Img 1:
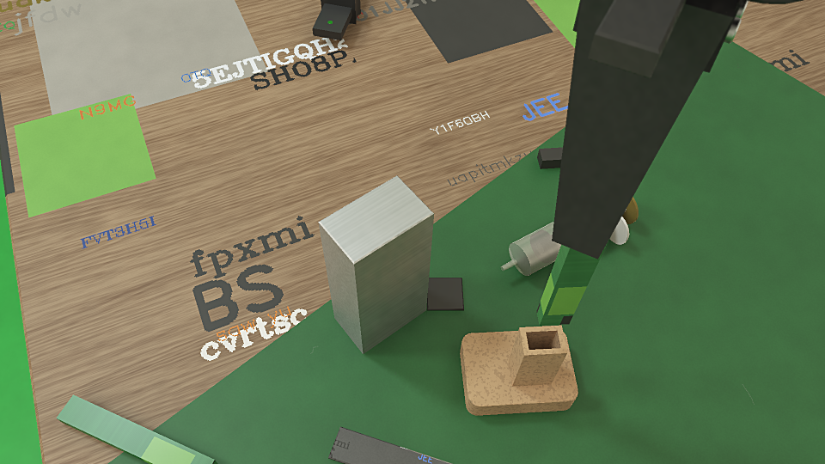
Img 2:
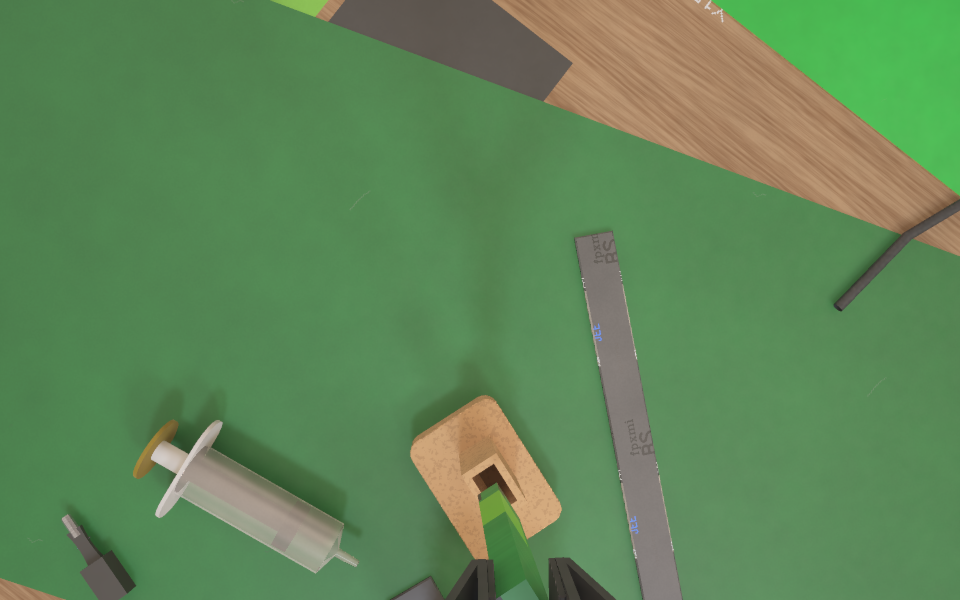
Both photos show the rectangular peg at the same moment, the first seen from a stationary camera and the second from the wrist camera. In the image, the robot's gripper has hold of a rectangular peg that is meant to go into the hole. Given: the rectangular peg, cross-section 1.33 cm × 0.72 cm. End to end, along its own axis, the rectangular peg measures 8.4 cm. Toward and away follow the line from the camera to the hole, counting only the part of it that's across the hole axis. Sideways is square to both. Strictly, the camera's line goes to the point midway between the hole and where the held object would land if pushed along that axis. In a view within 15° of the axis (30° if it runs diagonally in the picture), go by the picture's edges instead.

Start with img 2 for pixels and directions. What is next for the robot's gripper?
It's lined up and straight, so push it straight in.
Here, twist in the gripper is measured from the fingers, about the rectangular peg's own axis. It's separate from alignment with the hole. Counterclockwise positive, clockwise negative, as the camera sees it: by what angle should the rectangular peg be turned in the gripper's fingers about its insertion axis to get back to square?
-31°
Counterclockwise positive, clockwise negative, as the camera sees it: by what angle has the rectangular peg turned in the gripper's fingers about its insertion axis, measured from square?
31°
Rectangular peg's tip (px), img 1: (552, 317)
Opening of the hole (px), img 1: (543, 340)
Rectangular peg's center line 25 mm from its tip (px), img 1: (564, 289)
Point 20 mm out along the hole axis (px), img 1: (551, 321)
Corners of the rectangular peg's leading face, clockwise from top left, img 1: (536, 311), (565, 309), (569, 324), (539, 325)
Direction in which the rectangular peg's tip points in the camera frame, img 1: [-0.02, 0.56, 0.83]
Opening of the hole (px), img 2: (494, 489)
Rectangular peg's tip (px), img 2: (498, 506)
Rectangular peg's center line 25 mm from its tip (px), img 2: (504, 529)
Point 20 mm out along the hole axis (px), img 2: (499, 504)
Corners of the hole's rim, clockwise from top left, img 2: (471, 477), (493, 463), (517, 500), (495, 514)
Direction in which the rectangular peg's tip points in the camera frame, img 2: [-0.05, 0.02, 1.00]
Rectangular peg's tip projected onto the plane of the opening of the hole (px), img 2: (493, 489)
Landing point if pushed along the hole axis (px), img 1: (543, 339)
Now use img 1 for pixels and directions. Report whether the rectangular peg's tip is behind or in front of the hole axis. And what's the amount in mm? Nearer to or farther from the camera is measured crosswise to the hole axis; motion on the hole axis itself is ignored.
0.4 mm behind
